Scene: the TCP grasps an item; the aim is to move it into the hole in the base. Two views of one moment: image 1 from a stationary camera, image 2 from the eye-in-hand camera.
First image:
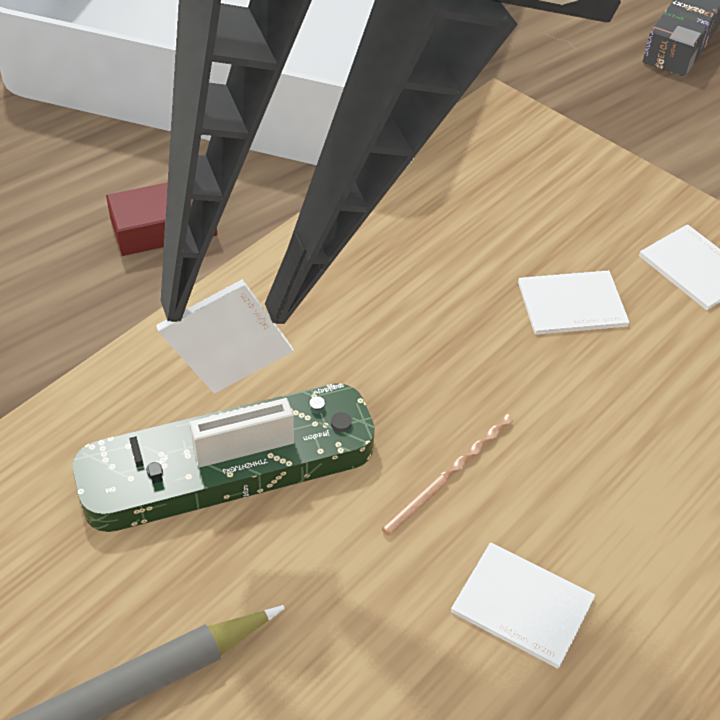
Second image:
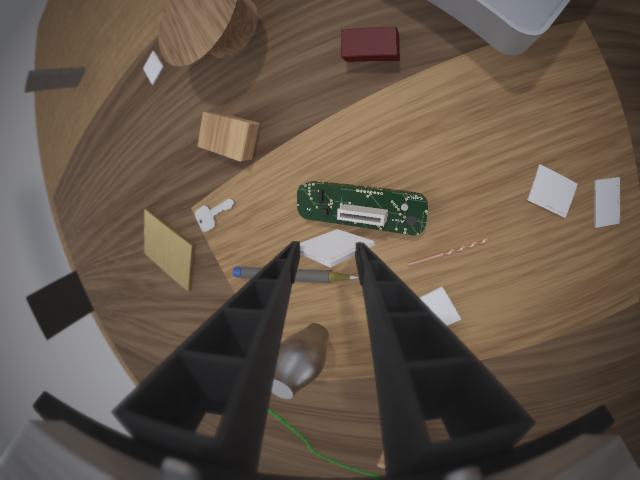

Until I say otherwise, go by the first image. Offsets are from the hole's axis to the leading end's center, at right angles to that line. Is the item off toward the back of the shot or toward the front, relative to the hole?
Toward the front
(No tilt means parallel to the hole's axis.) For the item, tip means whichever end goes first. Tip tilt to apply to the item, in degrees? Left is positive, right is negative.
+21°
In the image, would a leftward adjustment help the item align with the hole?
Yes
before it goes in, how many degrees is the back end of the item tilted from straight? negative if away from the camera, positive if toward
+6°
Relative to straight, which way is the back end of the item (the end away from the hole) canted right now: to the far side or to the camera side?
Camera side
